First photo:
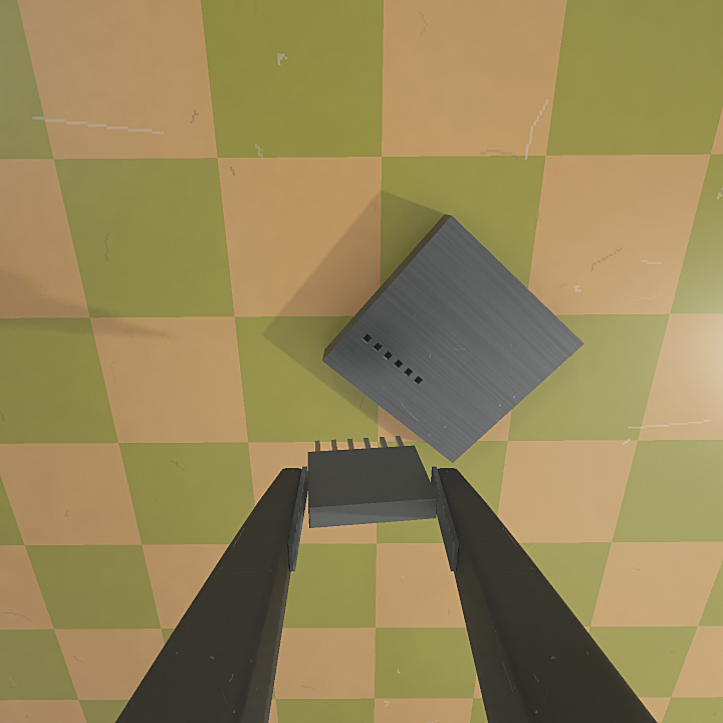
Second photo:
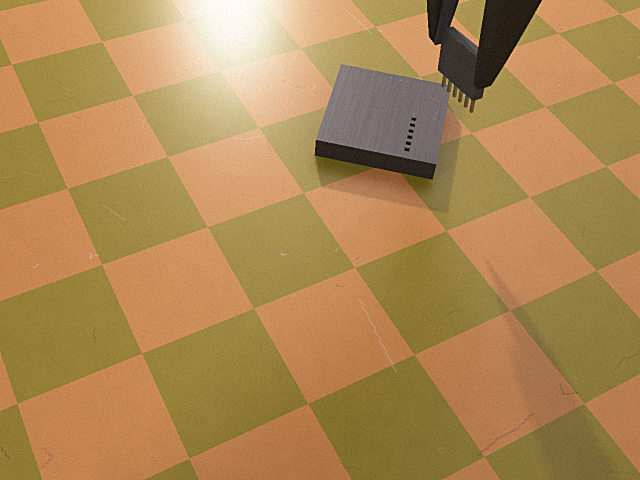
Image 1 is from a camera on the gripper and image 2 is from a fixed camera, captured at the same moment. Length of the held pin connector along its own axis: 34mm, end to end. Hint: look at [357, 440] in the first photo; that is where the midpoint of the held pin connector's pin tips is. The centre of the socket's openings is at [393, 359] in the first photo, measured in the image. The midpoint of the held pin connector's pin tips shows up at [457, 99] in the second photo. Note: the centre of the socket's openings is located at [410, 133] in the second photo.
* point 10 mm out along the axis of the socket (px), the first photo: [395, 370]
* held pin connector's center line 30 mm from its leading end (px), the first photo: [371, 503]
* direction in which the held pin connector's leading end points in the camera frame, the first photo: [-0.11, -0.35, 0.93]
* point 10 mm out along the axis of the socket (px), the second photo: [413, 120]
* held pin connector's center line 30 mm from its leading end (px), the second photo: [465, 49]
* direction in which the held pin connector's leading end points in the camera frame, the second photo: [-0.01, 0.70, 0.72]
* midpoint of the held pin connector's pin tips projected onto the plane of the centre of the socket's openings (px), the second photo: [446, 140]
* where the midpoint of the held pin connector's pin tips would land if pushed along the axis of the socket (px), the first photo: [357, 397]
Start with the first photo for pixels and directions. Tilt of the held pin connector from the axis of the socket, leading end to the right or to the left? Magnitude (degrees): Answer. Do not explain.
left, 6°
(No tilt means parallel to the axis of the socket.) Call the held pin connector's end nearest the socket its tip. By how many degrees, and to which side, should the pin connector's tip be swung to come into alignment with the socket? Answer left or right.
6 degrees, right
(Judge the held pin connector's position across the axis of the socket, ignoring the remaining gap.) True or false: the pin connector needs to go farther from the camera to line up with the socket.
False
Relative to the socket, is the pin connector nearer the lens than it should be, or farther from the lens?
Farther
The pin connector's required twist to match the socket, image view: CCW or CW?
CW
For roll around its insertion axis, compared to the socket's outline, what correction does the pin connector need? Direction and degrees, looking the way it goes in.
Clockwise 41°
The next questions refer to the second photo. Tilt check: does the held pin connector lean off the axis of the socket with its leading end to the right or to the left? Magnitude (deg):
right, 4°
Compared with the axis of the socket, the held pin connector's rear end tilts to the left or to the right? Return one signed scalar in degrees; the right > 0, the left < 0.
-4
